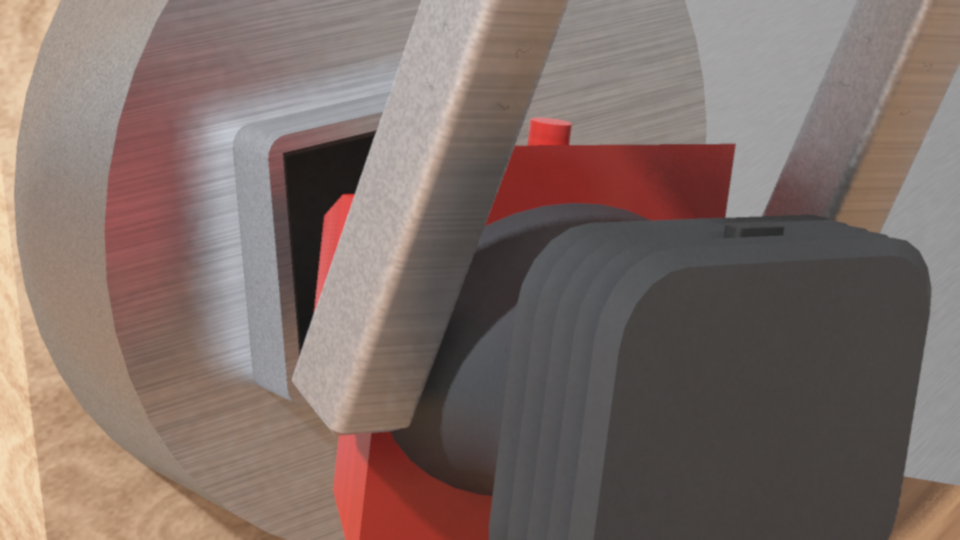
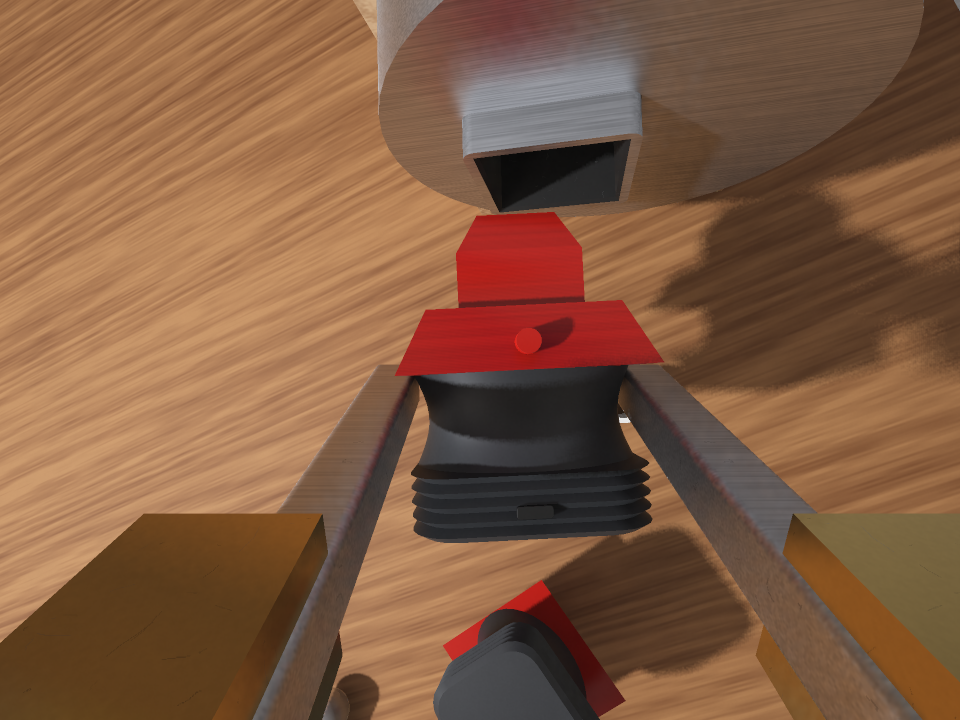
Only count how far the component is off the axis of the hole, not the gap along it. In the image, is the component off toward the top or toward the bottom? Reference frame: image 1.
Bottom

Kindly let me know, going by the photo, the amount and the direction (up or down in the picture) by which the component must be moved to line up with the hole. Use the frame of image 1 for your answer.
Up, 6 mm

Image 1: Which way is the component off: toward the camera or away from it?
Toward the camera, 10 mm.

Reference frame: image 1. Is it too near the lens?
Yes

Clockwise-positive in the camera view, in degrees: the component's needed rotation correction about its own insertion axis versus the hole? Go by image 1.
-11.5°

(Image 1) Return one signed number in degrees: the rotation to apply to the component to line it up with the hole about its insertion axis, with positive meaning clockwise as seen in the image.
-11.5

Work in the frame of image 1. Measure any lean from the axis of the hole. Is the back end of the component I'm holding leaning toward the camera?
No.

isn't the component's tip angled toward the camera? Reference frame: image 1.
yes

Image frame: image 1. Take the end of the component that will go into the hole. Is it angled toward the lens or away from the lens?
Toward the lens
